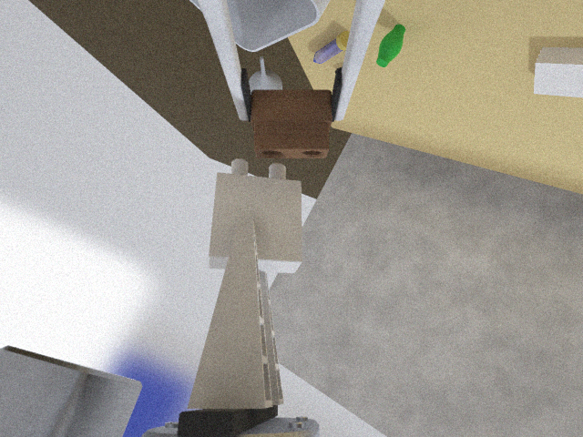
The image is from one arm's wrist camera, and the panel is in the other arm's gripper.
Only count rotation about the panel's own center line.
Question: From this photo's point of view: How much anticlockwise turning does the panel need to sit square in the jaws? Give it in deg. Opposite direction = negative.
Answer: 16
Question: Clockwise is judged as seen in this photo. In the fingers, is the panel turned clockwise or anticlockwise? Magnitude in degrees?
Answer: Clockwise, 16°
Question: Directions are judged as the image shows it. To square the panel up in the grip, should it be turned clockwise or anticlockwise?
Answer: Anticlockwise
